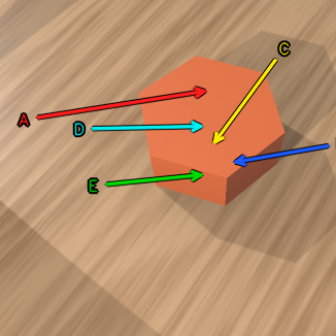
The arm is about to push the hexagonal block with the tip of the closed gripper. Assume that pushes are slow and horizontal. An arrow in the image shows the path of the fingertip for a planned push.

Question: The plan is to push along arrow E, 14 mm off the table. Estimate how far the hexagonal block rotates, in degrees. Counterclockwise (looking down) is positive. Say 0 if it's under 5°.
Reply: 28
